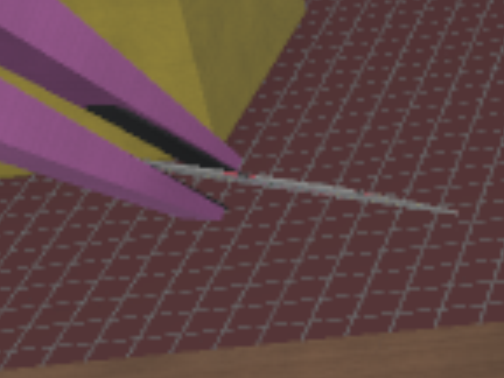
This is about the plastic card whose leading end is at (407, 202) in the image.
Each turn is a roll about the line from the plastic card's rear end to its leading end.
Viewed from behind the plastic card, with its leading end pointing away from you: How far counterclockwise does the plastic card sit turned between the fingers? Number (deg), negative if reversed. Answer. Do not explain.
-15
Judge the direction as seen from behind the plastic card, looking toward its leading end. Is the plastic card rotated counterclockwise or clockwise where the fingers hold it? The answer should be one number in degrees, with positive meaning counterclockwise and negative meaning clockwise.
-15
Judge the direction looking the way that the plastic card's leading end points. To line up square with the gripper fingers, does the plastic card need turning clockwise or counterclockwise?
Counterclockwise
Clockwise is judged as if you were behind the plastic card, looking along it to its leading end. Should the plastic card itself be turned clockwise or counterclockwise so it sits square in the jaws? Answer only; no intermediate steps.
Counterclockwise
